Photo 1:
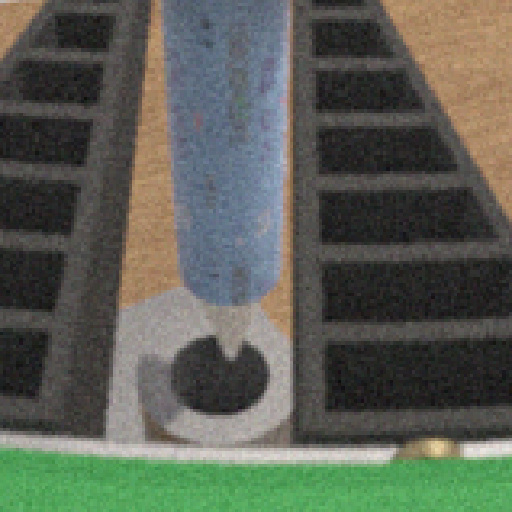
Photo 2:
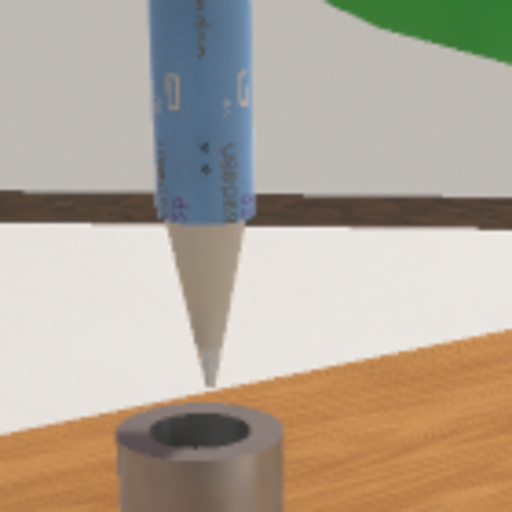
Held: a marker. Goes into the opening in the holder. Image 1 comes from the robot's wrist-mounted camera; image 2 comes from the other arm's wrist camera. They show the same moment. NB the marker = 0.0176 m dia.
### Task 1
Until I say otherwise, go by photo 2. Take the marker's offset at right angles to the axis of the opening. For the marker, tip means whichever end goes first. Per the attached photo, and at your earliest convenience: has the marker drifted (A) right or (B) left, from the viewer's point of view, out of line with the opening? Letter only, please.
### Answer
A

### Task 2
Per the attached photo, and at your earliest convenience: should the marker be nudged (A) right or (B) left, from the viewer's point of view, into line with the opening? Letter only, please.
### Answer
B

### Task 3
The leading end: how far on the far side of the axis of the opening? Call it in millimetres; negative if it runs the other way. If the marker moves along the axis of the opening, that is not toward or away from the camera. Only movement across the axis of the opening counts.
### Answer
1
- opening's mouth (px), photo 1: (219, 375)
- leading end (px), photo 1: (231, 355)
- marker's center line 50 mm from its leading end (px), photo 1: (228, 204)
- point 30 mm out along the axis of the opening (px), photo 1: (216, 296)
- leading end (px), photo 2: (210, 387)
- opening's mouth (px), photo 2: (199, 430)
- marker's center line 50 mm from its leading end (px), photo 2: (202, 107)
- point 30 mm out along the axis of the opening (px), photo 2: (194, 272)
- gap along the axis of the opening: 8 mm
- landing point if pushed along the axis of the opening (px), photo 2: (211, 429)
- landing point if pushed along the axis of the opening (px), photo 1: (231, 375)
